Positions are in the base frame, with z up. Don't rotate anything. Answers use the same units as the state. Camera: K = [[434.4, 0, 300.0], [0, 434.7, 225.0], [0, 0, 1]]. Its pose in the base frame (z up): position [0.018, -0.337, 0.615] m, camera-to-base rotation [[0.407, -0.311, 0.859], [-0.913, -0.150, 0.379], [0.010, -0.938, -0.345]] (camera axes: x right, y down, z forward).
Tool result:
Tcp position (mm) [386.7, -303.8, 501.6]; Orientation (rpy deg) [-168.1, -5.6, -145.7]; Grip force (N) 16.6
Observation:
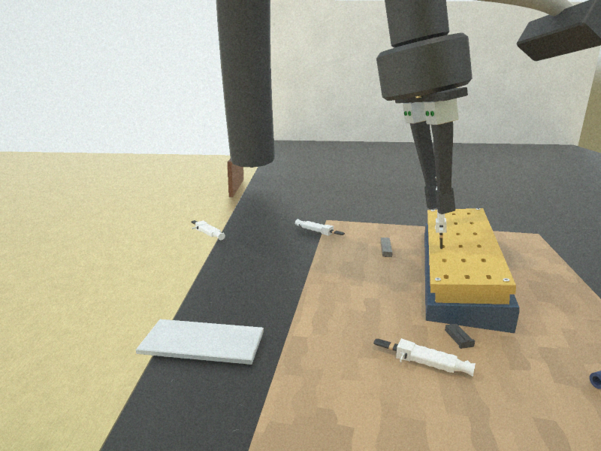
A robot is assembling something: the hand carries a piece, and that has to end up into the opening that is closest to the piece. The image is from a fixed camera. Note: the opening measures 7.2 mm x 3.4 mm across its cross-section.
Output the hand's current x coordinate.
386.7
